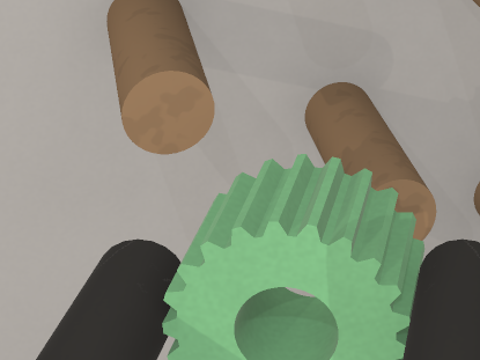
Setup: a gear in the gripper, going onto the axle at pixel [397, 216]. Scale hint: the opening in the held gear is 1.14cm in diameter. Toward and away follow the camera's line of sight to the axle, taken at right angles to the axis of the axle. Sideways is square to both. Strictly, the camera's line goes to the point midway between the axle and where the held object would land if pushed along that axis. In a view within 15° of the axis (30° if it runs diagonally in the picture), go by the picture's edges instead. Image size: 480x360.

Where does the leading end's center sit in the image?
x=312, y=256

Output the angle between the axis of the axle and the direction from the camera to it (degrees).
31°

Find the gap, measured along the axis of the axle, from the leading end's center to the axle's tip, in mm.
11.9 mm

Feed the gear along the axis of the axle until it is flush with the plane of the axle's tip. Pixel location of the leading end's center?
x=294, y=211

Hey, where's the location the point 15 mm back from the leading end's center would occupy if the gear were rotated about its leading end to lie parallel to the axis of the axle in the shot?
x=339, y=321

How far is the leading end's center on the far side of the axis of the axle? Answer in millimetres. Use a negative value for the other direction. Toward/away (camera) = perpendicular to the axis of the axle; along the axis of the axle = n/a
-8.0

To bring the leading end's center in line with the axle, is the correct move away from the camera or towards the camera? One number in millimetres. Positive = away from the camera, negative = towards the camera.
+8.0

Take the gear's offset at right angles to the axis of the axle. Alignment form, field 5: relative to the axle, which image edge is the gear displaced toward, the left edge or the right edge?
Left edge

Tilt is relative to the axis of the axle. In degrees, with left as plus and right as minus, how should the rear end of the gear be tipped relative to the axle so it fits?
-21°

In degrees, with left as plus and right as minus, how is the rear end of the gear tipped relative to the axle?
+21°

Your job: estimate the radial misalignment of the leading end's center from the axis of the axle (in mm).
14.0 mm
